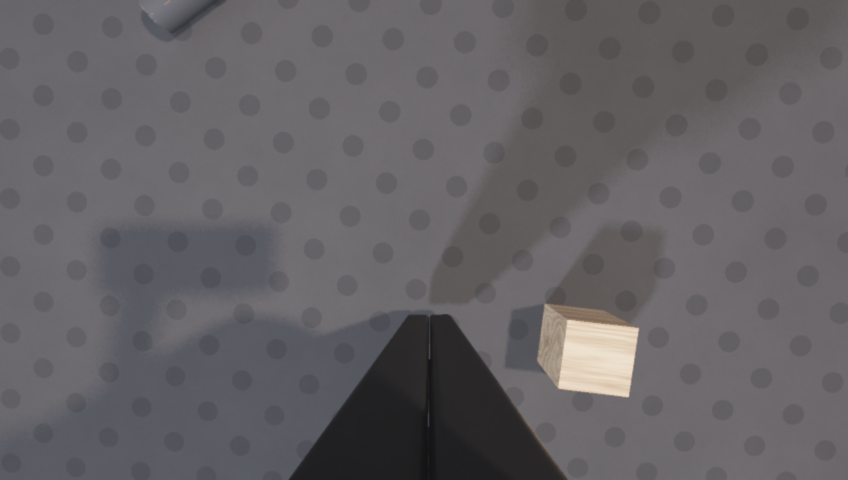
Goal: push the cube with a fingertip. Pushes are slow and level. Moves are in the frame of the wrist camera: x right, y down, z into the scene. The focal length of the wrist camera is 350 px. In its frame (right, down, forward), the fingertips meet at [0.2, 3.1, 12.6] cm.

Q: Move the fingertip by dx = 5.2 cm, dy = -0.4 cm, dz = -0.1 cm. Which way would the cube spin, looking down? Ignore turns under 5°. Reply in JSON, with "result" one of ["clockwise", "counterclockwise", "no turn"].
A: {"result": "clockwise"}

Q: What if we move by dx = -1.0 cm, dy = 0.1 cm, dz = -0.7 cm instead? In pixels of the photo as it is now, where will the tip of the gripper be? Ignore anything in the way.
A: [401, 334]
